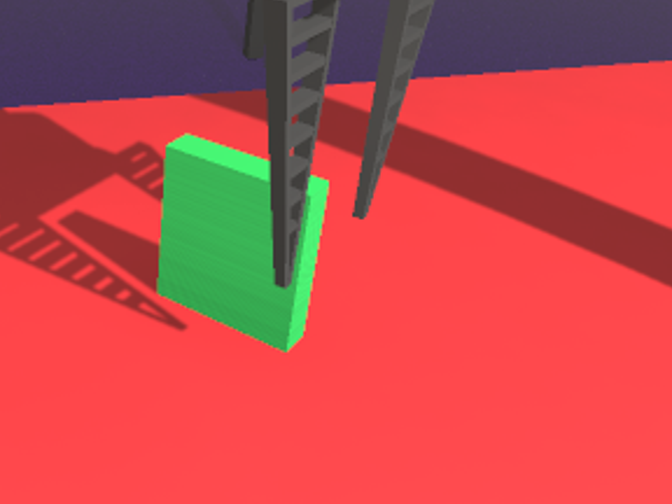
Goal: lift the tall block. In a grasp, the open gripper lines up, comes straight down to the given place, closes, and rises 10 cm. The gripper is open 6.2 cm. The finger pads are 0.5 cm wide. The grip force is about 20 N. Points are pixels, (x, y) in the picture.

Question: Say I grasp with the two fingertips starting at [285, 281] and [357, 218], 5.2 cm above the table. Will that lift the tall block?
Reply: No.
